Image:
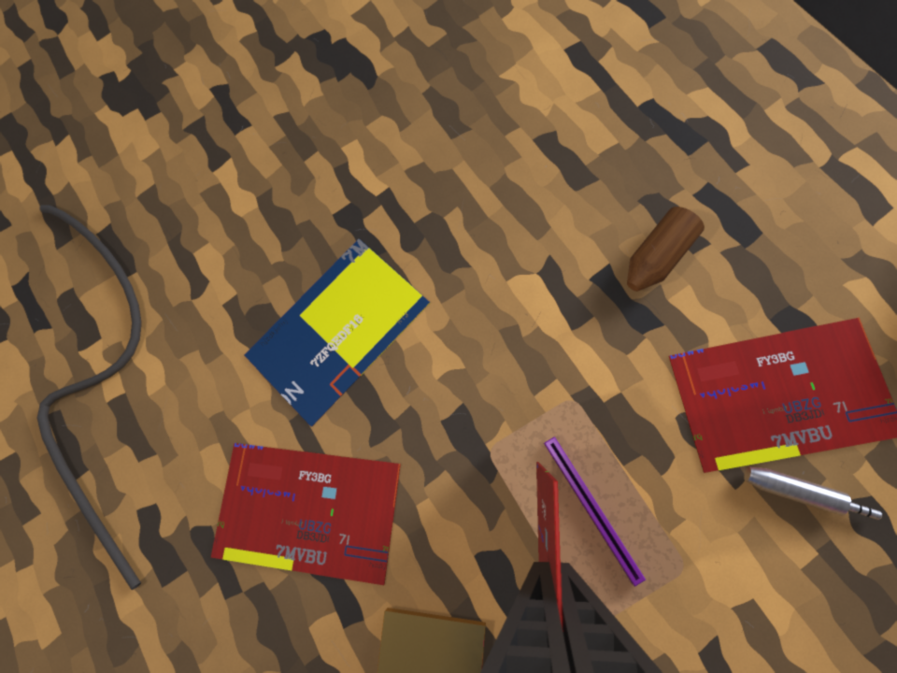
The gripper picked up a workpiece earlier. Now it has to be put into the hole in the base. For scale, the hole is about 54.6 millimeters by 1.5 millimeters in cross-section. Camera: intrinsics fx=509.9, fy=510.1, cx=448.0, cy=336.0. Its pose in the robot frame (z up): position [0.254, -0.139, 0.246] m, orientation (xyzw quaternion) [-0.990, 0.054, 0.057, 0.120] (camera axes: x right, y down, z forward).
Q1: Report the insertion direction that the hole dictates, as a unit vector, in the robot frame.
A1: [0.00, 0.00, -1.00]

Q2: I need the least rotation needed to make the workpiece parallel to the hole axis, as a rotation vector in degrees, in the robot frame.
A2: [-2, 0, 0]

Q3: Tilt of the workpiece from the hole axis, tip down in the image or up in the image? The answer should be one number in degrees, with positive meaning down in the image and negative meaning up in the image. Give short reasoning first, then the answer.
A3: Tip at [539, 538]
30 mm back along its center line: [544, 557]
If it were straight, that would be at [543, 553]
The difference has a component of 4.2 px down in the image
At about 3.51 px/mm, that's 4.2 / 3.51 = 1.2 mm
Its tail end leans asin(1.2 / 30) = 2° that way, so its tip points up in the image
Answer: -2

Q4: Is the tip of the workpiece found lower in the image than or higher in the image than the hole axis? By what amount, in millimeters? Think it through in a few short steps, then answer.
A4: Tip at [539, 538], hole at [593, 508]
Gap along the axis ≈ 2.3 mm
Pushed straight in, it lands at [539, 537]
Its miss has a component of 29.5 px down in the image
Scale that way ≈ 2.89 px/mm
Offset = 29.5 / 2.89 = 10.2 mm
Answer: 10.2 mm lower

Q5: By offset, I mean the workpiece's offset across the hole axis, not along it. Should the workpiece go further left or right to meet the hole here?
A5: right

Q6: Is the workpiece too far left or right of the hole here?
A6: left

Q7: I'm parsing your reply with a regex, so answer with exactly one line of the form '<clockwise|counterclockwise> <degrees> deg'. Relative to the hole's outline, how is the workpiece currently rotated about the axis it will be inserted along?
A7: clockwise 31 deg

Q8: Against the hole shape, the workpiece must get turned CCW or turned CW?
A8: CCW

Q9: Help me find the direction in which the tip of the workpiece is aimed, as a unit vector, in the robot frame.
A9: [0.00, 0.04, -1.00]
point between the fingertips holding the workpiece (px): [551, 592]
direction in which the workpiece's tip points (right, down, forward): [0.13, 0.19, 0.97]
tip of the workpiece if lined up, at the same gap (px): [594, 509]
